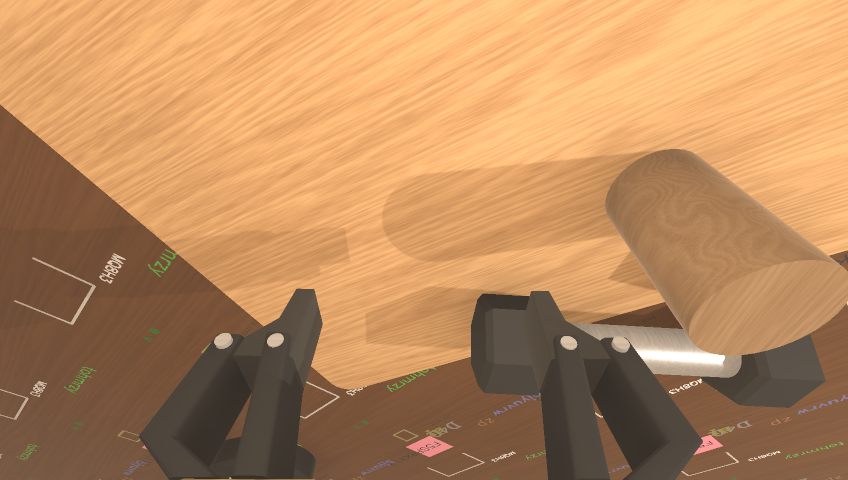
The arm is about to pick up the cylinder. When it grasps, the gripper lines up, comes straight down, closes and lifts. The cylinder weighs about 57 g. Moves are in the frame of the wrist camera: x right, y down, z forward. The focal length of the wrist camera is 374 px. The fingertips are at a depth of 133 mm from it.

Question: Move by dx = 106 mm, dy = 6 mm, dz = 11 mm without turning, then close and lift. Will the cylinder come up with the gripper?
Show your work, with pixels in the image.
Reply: Open fingertips: (602, 318) and (793, 319)
Their height above the table: 48 mm
Way in: clear.
The fingers overlap it by 21 mm from their tips.
They meet a corner or a slope.
That's too steep for friction to hold.
Answer: No
